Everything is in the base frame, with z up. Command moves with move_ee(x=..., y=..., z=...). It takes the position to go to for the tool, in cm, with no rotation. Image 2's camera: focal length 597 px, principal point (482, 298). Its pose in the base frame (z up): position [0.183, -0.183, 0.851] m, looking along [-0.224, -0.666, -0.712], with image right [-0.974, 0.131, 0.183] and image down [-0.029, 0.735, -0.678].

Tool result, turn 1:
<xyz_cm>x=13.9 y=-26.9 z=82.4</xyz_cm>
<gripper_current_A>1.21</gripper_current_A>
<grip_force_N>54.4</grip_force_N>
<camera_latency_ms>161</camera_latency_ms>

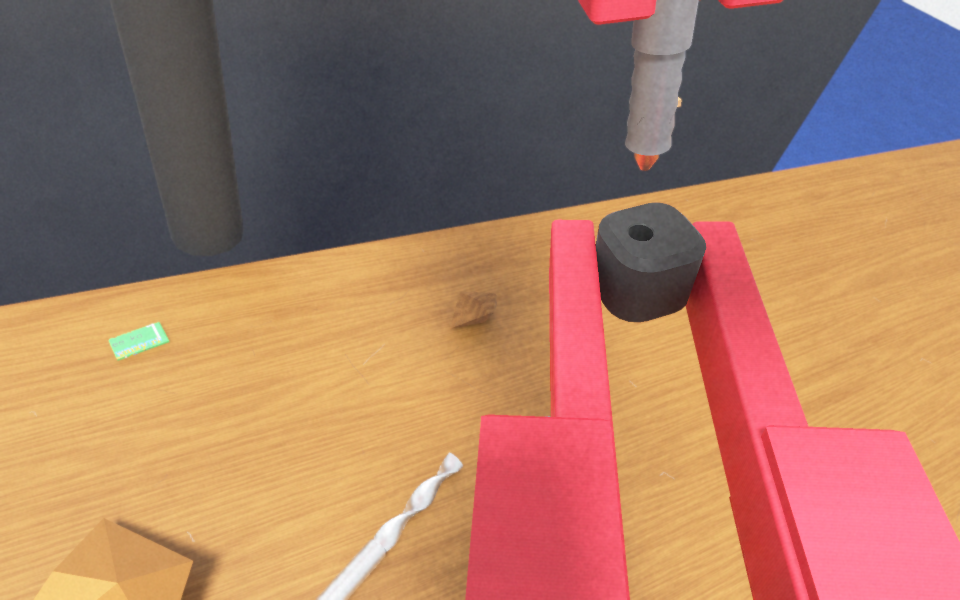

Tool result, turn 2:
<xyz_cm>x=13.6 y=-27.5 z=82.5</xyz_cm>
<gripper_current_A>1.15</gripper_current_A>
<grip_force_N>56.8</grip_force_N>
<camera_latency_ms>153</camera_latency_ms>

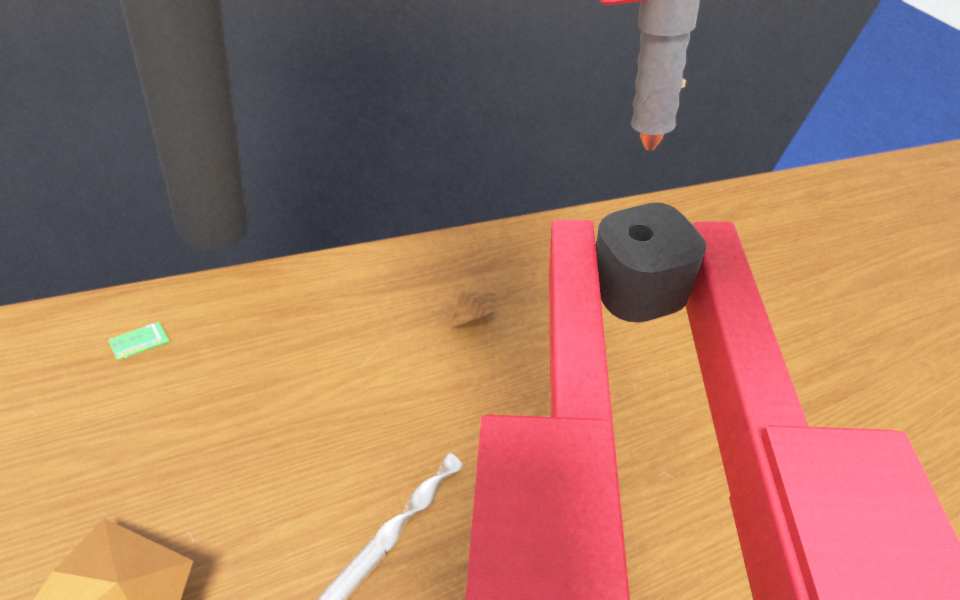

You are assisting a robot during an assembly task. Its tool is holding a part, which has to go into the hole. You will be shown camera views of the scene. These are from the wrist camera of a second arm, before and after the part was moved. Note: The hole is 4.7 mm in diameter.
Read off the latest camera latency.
153 ms
